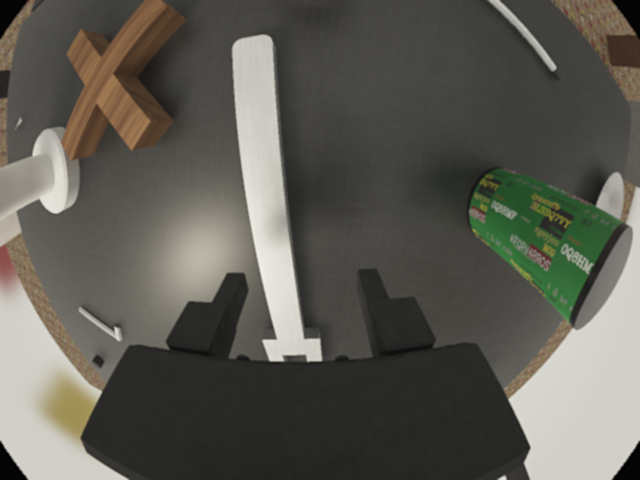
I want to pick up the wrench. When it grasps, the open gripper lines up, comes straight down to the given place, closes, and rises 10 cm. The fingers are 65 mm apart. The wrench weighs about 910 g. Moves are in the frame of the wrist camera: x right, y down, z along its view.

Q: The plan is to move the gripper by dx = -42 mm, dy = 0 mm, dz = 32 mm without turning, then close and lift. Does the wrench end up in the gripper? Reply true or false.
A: false
